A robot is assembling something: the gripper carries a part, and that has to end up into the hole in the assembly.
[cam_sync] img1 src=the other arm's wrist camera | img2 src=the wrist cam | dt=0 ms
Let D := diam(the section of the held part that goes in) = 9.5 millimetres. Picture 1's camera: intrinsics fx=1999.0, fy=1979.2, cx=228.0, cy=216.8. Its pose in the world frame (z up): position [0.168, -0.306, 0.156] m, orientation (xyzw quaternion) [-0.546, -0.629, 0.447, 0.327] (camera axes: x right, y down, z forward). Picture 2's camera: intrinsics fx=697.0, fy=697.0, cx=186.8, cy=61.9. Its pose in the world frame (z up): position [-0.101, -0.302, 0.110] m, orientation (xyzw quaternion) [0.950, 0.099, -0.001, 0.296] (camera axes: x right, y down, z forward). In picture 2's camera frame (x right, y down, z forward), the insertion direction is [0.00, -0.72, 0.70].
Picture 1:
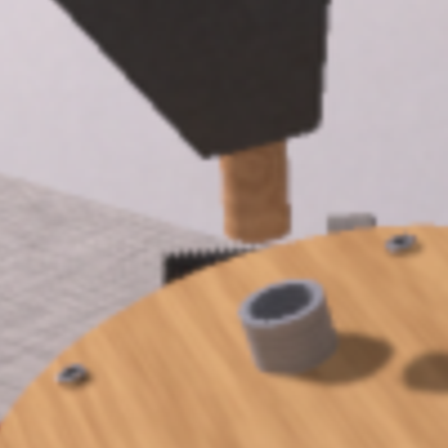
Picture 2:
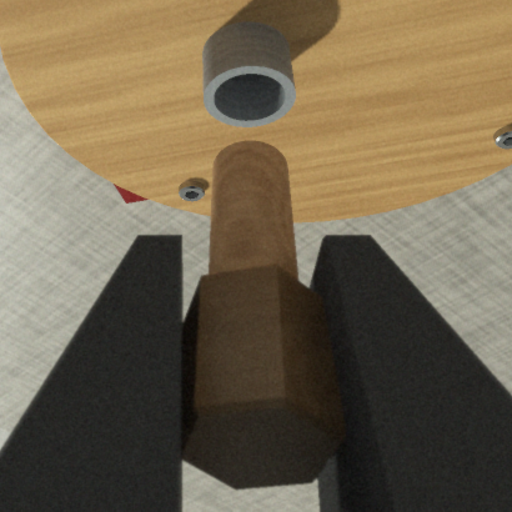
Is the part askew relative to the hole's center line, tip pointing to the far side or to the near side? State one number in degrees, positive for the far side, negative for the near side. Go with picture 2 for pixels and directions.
13.0
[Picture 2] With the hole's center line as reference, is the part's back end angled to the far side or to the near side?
near side
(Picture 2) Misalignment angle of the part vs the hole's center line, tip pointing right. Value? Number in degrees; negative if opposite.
1.8
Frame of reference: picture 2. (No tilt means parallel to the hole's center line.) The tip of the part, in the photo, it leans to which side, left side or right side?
right
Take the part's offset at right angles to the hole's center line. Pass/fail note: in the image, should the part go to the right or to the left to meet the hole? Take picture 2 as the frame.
To the right
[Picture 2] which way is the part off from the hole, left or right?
left
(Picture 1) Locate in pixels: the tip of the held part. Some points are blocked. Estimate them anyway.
x=257, y=230
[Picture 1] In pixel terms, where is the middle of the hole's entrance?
x=280, y=302
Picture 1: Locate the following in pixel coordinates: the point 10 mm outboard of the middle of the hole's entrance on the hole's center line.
x=262, y=242
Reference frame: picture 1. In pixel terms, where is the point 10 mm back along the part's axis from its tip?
x=254, y=164
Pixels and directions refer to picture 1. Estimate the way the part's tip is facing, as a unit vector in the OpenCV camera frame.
[0.06, 0.92, 0.39]
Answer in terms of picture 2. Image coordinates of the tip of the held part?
x=250, y=169
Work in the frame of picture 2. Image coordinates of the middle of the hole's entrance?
x=249, y=98
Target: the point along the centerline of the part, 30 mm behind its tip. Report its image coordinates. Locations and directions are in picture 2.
x=256, y=395
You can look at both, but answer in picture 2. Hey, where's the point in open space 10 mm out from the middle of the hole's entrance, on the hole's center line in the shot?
x=254, y=157
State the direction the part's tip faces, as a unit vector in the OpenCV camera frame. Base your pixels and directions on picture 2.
[0.06, -0.55, 0.84]
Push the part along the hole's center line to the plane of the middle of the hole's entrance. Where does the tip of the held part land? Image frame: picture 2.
x=244, y=98
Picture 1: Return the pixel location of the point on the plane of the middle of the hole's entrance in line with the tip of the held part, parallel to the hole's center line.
x=279, y=300
